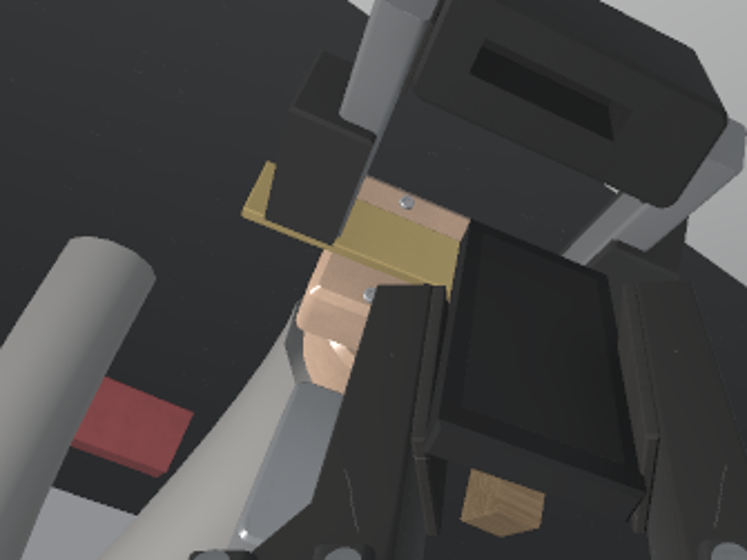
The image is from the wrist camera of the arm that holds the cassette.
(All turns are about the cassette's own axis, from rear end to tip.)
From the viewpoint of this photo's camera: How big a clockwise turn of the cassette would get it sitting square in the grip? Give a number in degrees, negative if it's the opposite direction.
-25

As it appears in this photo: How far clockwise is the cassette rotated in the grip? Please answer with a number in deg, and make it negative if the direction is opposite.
25

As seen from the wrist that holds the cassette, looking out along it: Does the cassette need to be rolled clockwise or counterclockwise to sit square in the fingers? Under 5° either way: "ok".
counterclockwise
